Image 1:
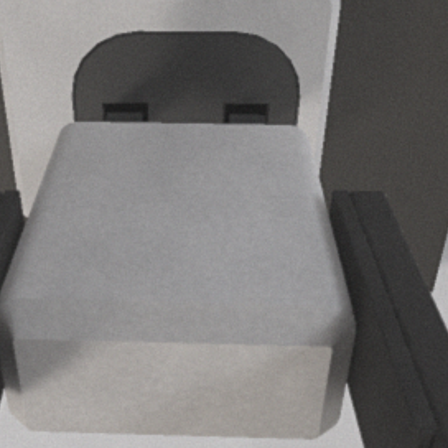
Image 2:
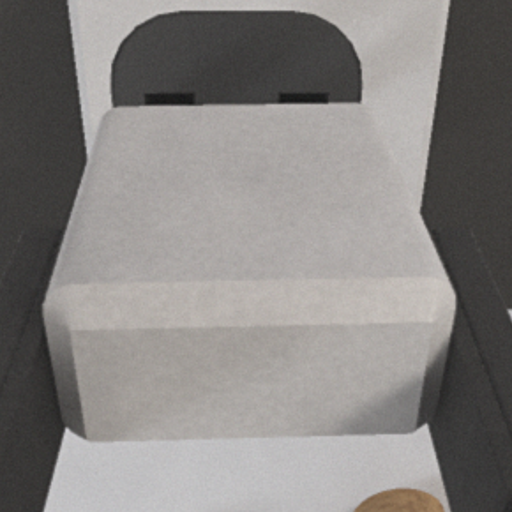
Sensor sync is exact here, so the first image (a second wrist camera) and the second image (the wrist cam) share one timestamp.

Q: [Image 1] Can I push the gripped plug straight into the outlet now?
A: Yes. It's lined up and straight, so slide it straight in.
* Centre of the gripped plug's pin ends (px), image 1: (185,122)
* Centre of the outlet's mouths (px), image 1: (185,118)
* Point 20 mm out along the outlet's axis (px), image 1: (185,174)
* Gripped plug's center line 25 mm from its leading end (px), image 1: (181,197)
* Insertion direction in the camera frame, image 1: [0.01, -0.54, 0.84]
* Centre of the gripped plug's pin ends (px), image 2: (236,113)
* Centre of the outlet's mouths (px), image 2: (236,109)
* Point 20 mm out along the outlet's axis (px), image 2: (236,165)
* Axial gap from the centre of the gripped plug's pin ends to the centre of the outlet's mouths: 1.7 mm
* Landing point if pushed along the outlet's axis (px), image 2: (236,109)
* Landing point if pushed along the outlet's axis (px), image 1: (185,118)
